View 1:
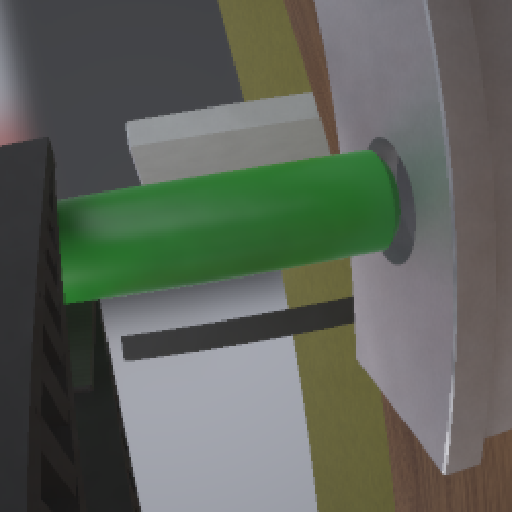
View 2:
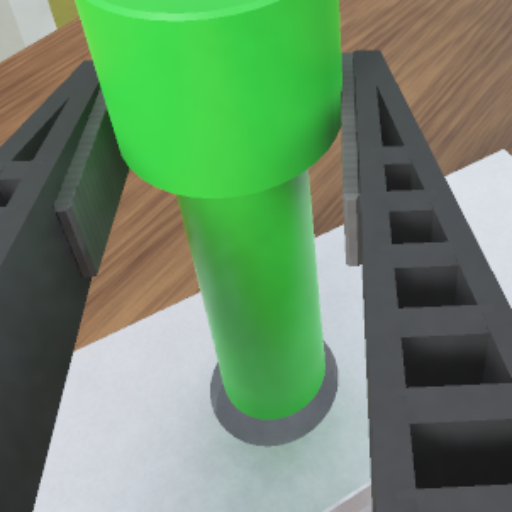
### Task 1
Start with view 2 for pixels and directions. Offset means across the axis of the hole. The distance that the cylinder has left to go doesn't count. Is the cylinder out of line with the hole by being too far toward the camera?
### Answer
No
